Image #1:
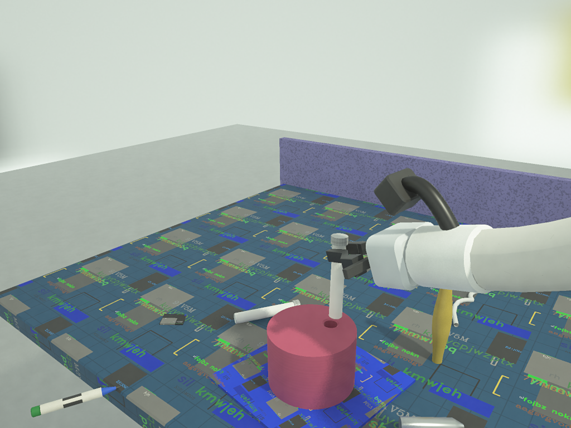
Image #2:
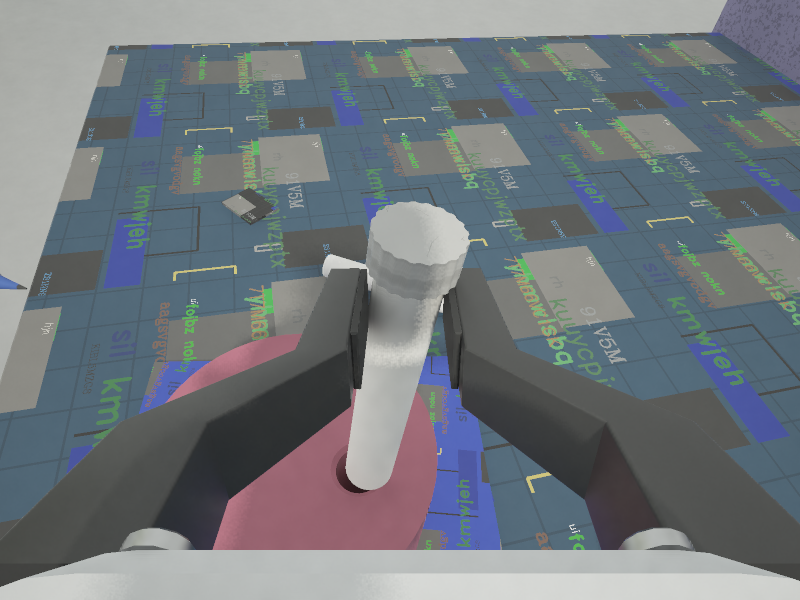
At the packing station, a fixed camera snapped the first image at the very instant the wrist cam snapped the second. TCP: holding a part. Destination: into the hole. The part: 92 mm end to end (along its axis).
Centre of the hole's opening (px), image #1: [330, 323]
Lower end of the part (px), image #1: [335, 316]
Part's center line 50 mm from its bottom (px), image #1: [337, 273]
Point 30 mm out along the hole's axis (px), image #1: [331, 299]
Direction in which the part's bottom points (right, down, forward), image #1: [-0.02, 0.96, 0.27]
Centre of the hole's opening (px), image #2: [359, 468]
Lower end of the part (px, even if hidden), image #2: [368, 468]
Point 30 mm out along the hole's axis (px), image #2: [359, 423]
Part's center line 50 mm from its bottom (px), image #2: [389, 372]
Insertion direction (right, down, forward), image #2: [-0.07, 0.65, 0.75]
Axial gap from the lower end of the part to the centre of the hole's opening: 9.0 mm
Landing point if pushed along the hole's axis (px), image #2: [368, 480]
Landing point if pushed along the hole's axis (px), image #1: [335, 323]
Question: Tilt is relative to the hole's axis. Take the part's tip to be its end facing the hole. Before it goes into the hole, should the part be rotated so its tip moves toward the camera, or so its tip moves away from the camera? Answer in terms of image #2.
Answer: It should be rotated so its tip moves away from the camera.
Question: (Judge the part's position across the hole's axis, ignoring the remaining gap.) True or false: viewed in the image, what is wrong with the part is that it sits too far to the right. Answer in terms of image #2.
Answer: True
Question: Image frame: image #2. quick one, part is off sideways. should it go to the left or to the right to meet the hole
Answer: to the left
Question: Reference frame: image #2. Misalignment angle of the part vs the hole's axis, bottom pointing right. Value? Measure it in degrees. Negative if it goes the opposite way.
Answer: -4.6
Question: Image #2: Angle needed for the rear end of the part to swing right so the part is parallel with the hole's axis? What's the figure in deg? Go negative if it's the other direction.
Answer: -4.6
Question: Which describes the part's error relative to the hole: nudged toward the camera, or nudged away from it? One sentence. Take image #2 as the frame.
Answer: It's nudged toward the camera.
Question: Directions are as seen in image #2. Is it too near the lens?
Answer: Yes
